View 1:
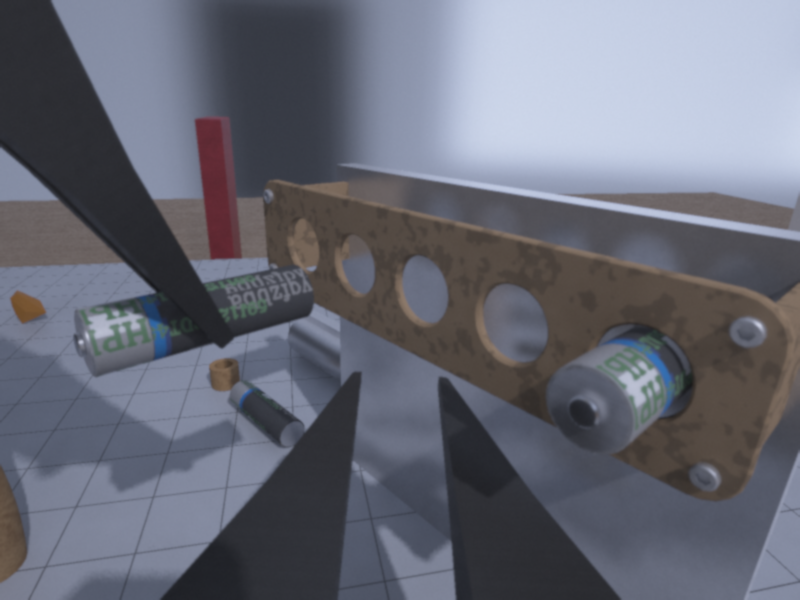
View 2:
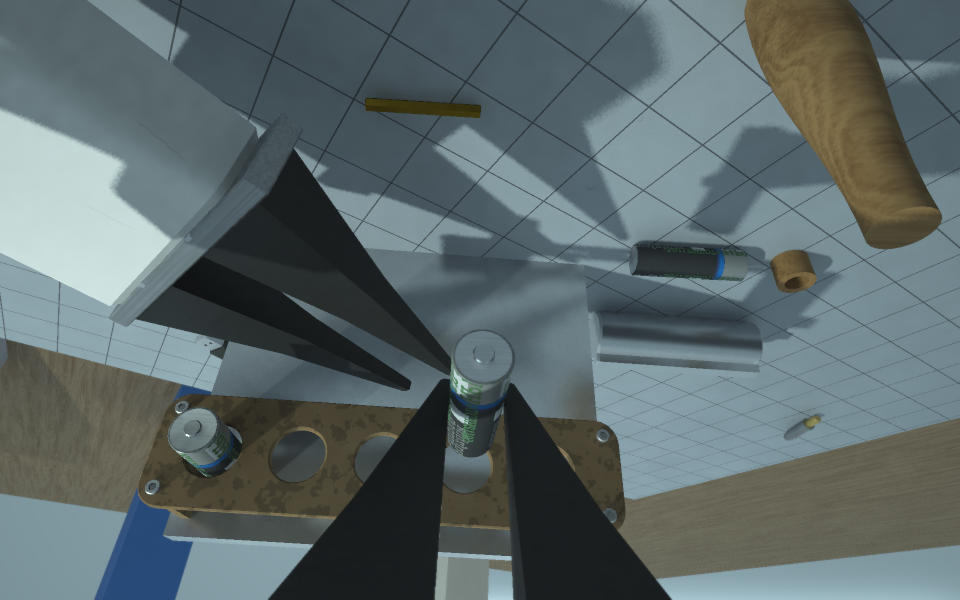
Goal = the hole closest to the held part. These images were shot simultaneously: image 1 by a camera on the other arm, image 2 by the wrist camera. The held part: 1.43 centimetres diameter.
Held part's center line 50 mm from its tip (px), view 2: (483, 355)
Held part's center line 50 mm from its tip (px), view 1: (83, 344)
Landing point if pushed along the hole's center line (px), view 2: (467, 453)
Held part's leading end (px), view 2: (470, 434)
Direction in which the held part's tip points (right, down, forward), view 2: [-0.07, 0.56, 0.83]
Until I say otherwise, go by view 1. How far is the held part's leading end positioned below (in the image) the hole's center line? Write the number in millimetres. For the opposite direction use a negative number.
3.4
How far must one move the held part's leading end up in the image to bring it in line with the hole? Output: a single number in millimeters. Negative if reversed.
3.4
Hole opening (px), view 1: (353, 265)
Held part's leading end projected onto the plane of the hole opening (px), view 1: (352, 278)
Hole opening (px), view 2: (464, 465)
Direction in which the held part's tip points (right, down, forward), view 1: [0.74, -0.22, 0.63]
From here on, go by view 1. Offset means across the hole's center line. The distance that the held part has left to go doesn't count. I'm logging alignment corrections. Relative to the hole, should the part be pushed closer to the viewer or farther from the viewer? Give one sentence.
It should be pushed closer to the viewer.
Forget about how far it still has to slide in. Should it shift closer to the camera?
Yes
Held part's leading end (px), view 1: (300, 290)
